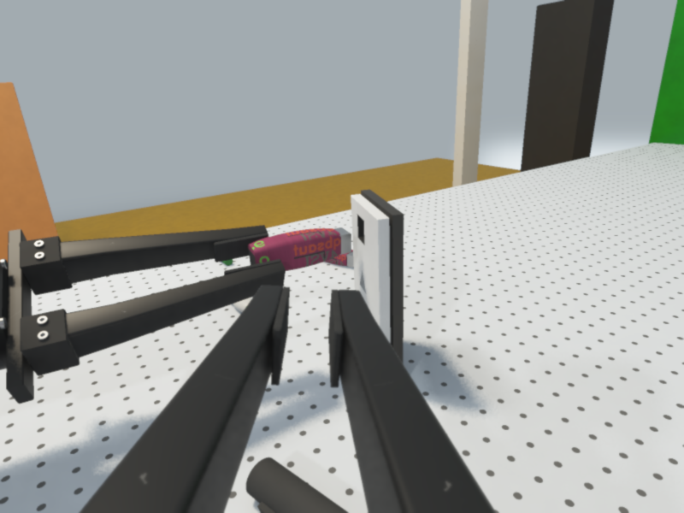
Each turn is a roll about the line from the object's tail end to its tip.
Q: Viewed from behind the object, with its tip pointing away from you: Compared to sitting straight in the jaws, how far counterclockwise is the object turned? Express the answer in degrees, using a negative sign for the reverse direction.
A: 25.6
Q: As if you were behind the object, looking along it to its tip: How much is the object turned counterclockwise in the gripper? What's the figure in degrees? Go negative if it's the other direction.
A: 25.6
